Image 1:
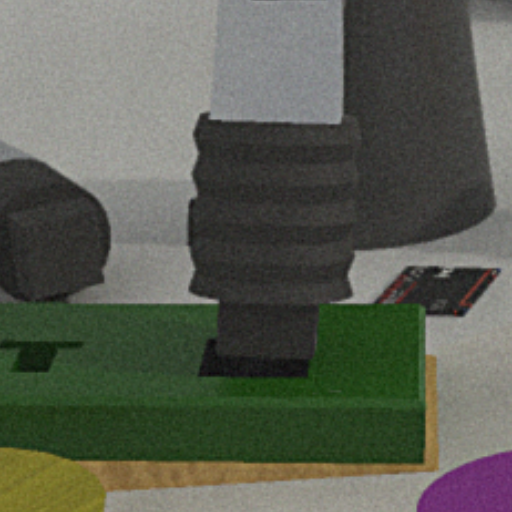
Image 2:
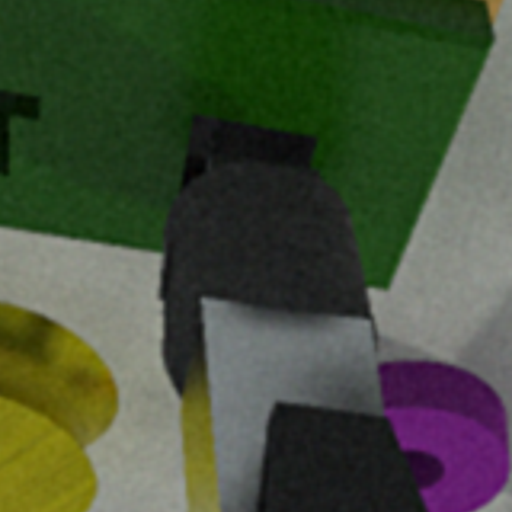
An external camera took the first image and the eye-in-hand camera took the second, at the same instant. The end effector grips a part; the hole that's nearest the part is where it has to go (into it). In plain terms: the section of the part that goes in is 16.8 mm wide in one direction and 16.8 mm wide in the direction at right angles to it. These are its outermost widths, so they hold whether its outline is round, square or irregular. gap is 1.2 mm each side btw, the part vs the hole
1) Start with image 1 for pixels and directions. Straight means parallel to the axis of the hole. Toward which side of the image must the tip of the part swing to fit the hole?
Right
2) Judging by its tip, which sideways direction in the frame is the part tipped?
Left
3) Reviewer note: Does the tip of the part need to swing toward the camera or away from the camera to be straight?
The tip needs to swing 9° away from the camera.
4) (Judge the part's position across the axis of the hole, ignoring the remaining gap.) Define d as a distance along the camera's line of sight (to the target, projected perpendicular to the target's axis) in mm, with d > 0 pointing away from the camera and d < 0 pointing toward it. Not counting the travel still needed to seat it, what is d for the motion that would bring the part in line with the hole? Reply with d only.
3
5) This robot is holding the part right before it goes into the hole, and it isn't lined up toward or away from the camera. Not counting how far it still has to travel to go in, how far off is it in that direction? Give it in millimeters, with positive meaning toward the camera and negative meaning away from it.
+3 mm
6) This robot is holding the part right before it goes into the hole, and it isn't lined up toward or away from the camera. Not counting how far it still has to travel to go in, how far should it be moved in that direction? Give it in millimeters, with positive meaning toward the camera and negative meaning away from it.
-3 mm
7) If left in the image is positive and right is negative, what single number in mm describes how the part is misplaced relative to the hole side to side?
-2 mm
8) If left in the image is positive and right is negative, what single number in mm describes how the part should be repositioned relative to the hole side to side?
+2 mm
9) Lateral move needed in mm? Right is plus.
-2 mm
